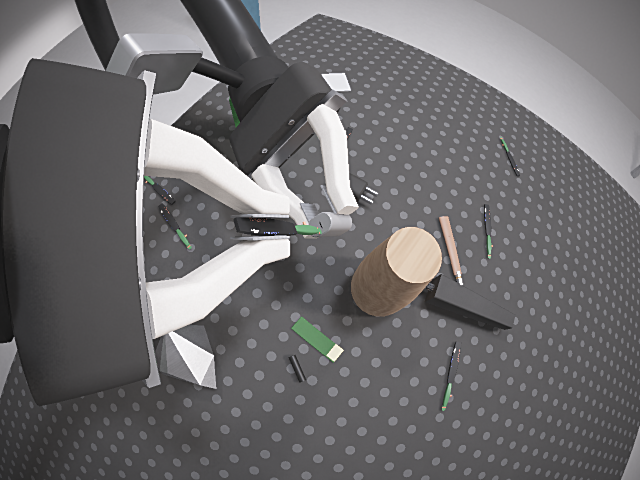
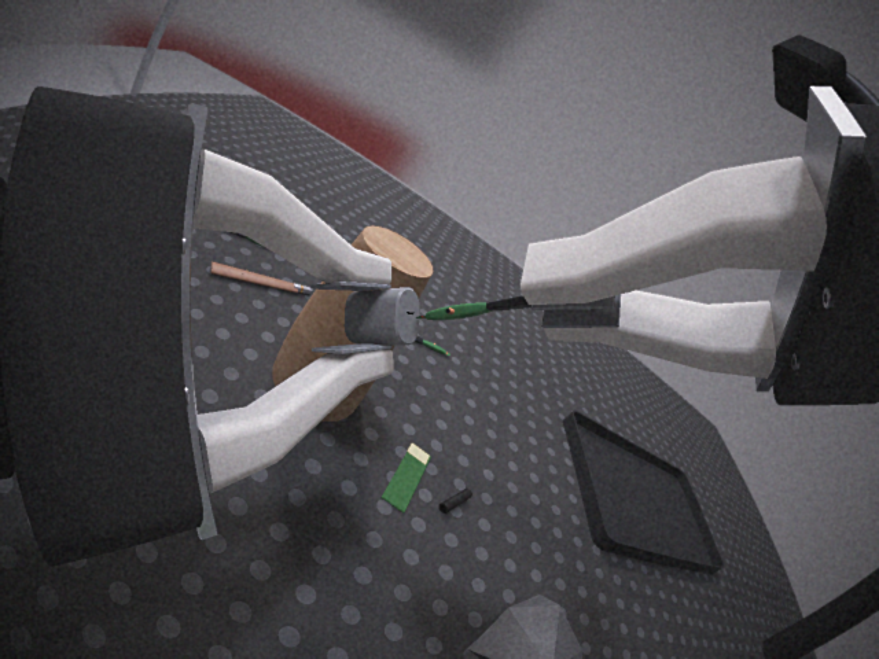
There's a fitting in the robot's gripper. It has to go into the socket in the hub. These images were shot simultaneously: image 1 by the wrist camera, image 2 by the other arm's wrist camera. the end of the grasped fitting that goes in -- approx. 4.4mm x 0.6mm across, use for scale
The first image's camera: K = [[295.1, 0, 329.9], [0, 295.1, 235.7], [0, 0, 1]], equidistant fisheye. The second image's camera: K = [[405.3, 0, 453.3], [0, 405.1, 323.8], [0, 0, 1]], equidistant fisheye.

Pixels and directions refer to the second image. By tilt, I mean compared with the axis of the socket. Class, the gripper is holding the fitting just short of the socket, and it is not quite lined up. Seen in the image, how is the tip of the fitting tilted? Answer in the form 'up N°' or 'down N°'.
down 6°

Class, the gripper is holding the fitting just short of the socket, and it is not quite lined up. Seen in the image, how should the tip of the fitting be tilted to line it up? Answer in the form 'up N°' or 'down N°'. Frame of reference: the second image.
up 6°

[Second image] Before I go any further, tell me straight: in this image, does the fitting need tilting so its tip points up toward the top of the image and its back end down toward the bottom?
Yes

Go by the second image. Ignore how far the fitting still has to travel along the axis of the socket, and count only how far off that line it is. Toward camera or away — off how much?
4 mm away from the camera.

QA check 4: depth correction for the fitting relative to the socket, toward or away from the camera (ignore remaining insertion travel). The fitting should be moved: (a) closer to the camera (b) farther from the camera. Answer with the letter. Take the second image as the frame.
a

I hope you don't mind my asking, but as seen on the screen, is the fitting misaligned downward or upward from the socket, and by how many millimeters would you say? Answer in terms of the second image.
Downward, 2 mm

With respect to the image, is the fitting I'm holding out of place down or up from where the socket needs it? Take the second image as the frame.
down

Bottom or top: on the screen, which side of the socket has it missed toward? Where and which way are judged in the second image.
bottom
